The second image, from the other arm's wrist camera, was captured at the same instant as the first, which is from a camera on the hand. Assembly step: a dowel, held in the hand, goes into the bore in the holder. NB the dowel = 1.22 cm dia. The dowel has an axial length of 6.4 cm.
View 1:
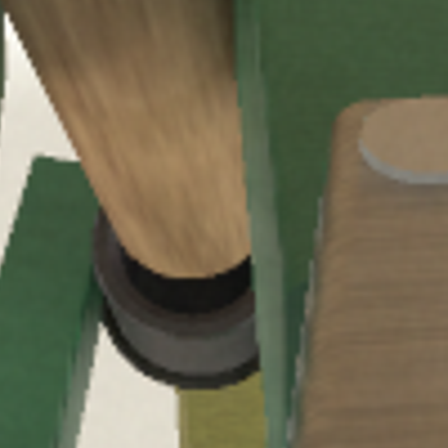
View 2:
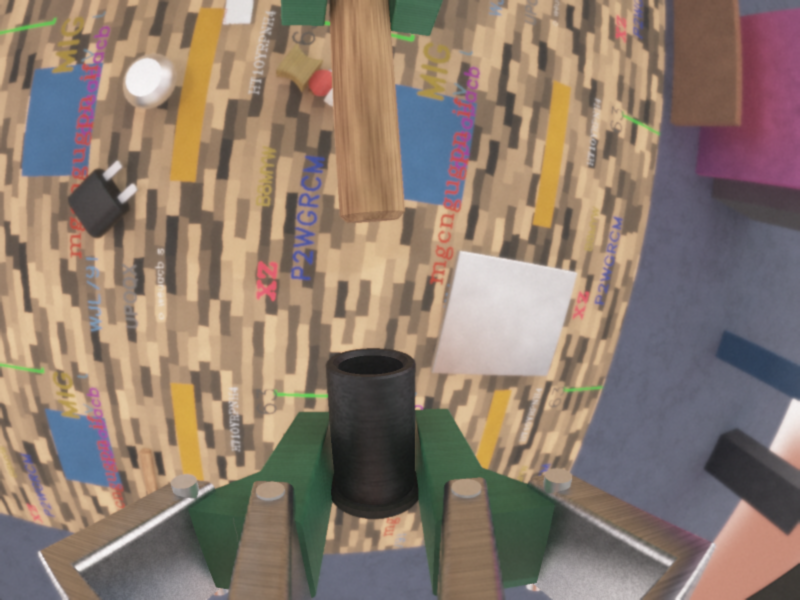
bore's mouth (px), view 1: (191, 245)
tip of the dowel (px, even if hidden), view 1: (191, 207)
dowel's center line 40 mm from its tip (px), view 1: (134, 36)
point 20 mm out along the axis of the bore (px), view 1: (185, 202)
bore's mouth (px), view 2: (370, 361)
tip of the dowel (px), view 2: (372, 220)
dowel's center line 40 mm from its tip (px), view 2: (360, 29)
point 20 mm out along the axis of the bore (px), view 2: (368, 262)
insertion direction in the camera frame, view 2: [0.01, 0.98, 0.19]
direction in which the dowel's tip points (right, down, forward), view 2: [0.07, 0.99, 0.15]
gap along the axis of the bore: 27.9 mm
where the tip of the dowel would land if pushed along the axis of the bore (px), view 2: (375, 364)
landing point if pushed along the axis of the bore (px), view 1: (198, 266)
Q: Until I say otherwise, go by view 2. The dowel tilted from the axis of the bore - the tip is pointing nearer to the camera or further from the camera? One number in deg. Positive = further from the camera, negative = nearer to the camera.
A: -2.4
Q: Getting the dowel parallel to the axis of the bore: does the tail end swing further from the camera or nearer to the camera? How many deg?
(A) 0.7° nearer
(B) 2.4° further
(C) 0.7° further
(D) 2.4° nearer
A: D
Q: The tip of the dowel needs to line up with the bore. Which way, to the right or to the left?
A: left
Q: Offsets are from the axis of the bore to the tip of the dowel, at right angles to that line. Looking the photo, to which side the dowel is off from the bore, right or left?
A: Right
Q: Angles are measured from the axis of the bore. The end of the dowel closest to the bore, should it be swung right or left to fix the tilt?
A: It should be swung left.
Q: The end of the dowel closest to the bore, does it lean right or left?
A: It leans right.
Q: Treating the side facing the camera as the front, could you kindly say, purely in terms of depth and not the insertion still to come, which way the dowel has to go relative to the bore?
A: Toward the back
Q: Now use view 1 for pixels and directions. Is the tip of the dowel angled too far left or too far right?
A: Too far right
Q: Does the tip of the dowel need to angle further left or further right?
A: Further left
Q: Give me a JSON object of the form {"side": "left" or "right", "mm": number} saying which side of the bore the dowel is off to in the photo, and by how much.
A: {"side": "right", "mm": 0.7}
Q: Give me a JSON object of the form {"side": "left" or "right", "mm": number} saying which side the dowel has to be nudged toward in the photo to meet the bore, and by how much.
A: {"side": "left", "mm": 0.7}
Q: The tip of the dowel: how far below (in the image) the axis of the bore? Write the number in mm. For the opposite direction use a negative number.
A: 2.1
